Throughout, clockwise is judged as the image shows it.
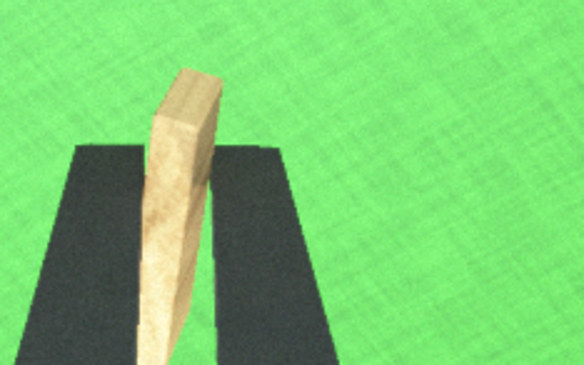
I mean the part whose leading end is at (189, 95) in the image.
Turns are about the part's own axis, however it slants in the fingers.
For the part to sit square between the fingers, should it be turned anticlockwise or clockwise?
Anticlockwise
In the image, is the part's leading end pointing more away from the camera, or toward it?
Toward
